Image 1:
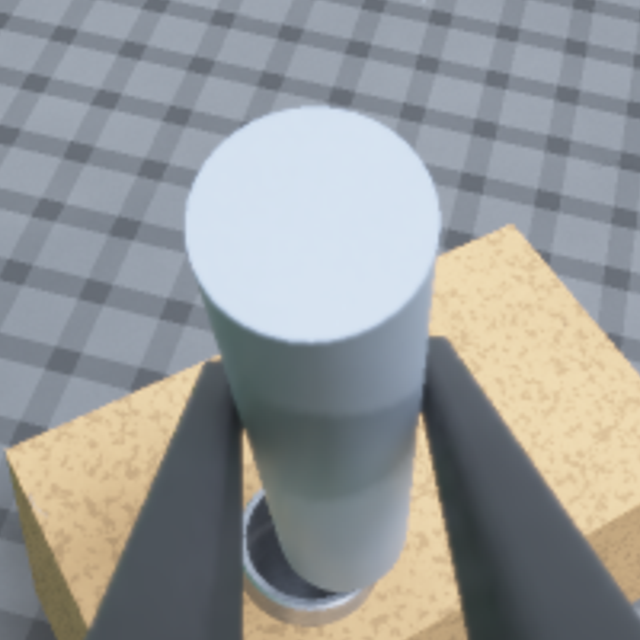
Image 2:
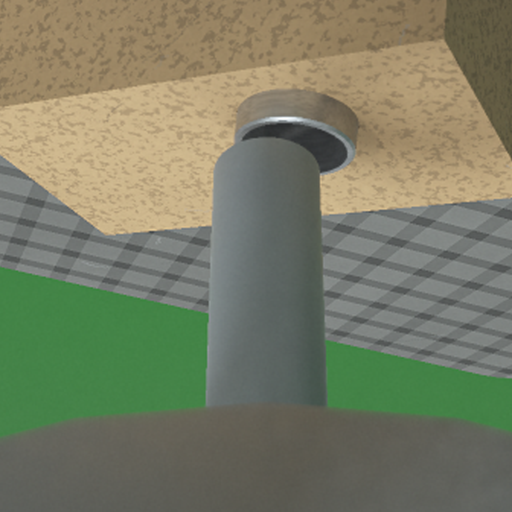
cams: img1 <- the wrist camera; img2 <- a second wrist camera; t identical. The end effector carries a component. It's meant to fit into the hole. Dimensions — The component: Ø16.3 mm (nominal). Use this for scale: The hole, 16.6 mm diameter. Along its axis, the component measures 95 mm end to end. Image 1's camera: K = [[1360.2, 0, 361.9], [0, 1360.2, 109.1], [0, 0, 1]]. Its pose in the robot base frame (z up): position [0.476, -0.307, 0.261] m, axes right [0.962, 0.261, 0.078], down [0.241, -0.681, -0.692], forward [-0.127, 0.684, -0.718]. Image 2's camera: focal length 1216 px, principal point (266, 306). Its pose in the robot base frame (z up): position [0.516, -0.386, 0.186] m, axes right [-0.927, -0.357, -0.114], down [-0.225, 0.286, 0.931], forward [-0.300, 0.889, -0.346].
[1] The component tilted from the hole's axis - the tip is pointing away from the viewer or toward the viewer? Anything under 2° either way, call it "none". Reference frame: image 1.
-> away
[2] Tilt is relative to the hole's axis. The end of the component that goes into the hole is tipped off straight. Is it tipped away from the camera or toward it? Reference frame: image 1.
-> away
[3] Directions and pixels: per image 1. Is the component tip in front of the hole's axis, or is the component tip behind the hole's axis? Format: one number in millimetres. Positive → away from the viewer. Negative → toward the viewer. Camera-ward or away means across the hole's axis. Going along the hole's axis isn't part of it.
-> 0
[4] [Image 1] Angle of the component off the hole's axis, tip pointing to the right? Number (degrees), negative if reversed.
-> 3
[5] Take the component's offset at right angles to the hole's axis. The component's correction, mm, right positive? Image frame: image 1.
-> -4 mm
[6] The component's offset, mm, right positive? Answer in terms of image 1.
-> 4 mm
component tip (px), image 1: (342, 524)
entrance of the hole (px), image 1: (310, 536)
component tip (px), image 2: (266, 174)
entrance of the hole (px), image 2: (294, 149)
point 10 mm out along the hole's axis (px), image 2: (287, 207)
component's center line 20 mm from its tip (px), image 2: (266, 278)
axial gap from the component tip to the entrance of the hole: 5 mm
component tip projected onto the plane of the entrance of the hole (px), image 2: (270, 143)
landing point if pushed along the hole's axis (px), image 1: (339, 543)
